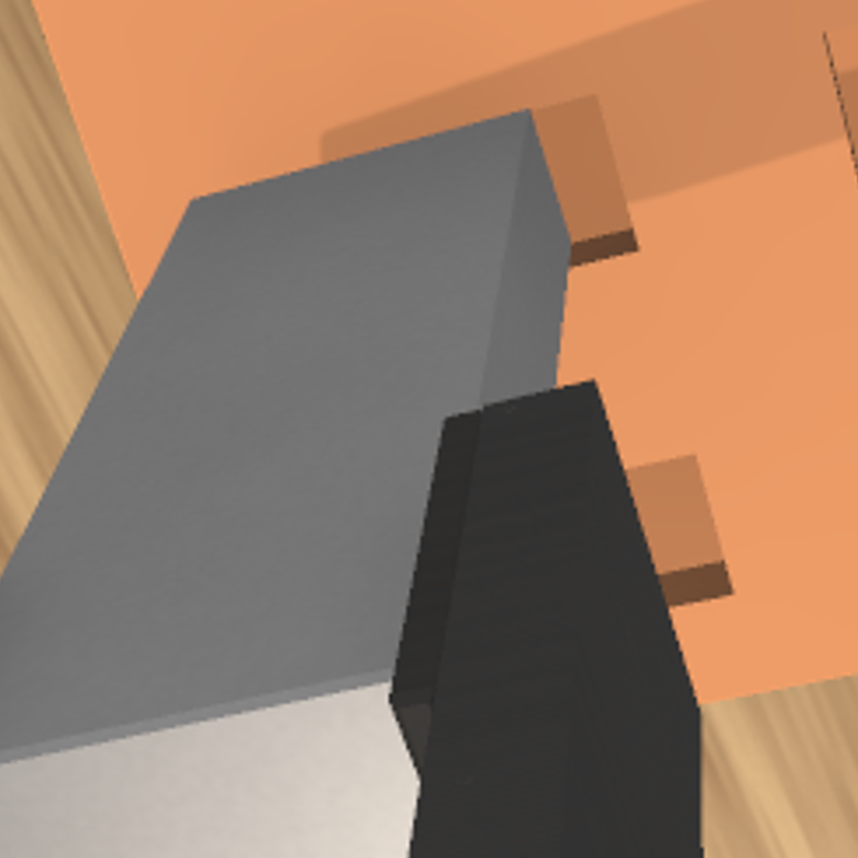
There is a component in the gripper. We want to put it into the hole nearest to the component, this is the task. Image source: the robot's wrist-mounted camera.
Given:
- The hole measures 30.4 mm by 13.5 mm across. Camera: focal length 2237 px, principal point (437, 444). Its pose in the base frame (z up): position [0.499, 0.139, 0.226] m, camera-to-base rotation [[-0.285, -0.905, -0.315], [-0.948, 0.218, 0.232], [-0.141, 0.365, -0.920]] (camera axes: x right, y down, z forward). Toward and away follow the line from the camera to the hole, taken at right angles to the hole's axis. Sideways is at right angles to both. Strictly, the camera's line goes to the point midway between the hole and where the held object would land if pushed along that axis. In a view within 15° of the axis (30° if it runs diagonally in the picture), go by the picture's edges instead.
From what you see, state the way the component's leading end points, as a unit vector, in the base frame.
[0.13, 0.01, -0.99]
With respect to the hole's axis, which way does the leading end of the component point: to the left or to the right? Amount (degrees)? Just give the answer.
Left, 6°
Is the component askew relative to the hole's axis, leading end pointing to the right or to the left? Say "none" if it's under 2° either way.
Left
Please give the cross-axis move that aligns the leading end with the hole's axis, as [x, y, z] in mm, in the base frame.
[-2.2, -3.8, 0.0]
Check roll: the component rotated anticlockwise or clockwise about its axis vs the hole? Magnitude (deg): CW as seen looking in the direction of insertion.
0°
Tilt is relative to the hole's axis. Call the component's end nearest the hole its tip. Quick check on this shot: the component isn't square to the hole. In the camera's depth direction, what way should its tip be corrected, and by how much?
Away from the camera, 5°
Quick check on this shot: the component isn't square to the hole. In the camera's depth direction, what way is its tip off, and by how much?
Toward the camera, 5°
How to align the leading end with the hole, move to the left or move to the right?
Right
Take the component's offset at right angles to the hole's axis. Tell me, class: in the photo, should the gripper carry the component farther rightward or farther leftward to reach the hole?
It should carry it farther rightward.
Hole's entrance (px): (440, 218)
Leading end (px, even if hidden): (381, 218)
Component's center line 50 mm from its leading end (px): (285, 534)
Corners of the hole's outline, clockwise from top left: (244, 186), (596, 93), (639, 250), (294, 335)
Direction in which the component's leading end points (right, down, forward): [0.10, -0.48, 0.87]
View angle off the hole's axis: 18°
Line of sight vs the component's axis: 24°
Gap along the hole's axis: 4.4 mm
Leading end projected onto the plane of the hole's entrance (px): (389, 204)
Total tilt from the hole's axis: 7°
